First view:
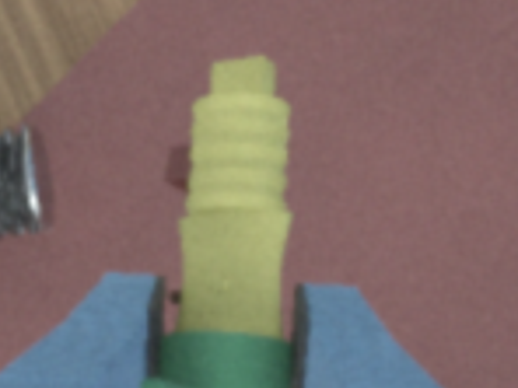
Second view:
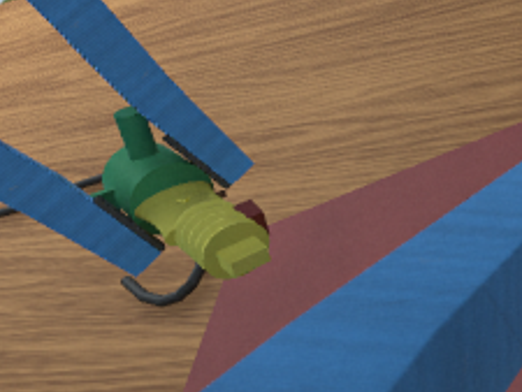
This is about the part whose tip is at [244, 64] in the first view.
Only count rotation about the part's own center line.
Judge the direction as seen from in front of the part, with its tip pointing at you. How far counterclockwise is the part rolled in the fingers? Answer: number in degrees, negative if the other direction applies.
-27

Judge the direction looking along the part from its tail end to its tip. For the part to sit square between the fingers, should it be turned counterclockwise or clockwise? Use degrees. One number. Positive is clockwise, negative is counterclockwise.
27

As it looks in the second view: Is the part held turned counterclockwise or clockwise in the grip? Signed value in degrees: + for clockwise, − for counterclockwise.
27
